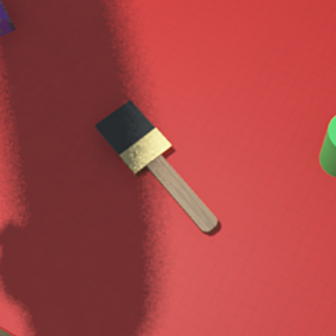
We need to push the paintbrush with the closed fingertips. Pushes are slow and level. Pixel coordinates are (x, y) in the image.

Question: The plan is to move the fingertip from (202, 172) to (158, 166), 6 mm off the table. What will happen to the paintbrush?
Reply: It slides, and turns clockwise by about 10° (seen from above).
